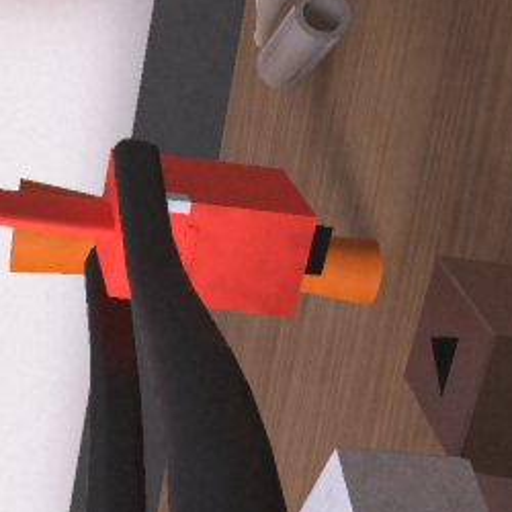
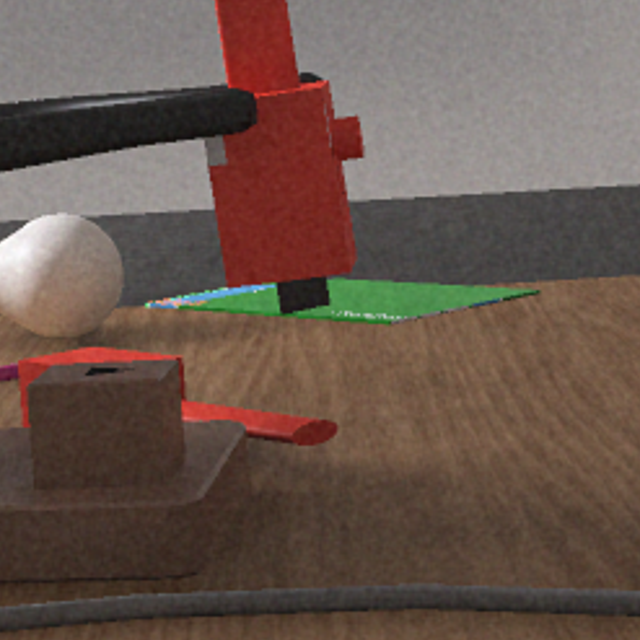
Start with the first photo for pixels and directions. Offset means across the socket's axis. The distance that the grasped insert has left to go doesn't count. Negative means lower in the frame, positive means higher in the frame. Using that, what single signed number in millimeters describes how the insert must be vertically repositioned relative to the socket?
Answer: -12.5 mm
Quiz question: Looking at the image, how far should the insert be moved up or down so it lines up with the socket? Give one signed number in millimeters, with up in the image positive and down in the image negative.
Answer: -12.5 mm
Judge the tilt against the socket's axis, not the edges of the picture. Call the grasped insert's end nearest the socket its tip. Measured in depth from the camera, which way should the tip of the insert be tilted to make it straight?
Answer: Toward the camera
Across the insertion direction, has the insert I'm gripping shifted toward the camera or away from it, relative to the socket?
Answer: It has shifted away from the camera.
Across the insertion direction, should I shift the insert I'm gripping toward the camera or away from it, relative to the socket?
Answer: I should shift it toward the camera.
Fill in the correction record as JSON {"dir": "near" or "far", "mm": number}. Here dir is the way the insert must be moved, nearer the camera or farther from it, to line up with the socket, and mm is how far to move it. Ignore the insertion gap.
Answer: {"dir": "near", "mm": 26.2}
